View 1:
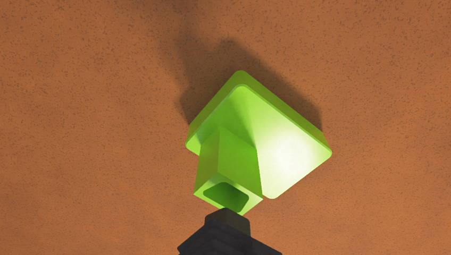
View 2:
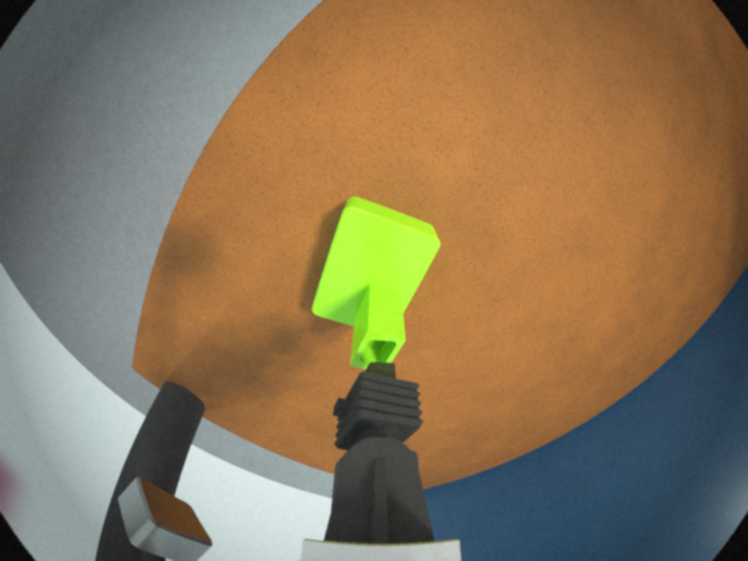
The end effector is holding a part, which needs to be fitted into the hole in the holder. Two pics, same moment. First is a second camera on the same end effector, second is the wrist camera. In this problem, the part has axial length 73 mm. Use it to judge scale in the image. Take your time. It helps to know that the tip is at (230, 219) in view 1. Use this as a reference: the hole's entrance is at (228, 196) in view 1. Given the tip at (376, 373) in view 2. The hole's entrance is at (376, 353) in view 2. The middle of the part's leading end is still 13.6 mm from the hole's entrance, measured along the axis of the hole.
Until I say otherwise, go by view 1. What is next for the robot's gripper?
It's lined up and straight, so push it straight in.

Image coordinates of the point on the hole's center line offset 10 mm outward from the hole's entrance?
(228, 212)

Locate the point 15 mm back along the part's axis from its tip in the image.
(230, 249)

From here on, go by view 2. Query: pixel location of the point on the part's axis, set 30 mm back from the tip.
(375, 427)

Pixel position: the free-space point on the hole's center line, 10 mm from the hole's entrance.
(376, 368)

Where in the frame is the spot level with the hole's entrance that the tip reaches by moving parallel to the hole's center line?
(376, 352)

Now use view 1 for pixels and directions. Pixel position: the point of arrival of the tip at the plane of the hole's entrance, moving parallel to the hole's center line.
(230, 197)

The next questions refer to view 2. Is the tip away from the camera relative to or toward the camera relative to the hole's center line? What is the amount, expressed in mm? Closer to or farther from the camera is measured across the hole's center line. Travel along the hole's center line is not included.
toward, 1 mm

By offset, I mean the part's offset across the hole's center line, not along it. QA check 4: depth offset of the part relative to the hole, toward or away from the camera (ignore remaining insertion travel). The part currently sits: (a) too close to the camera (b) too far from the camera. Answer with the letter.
a

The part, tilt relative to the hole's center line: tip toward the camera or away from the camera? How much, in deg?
away, 0.3°

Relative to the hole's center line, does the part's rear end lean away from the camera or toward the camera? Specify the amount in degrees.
toward, 0.3°
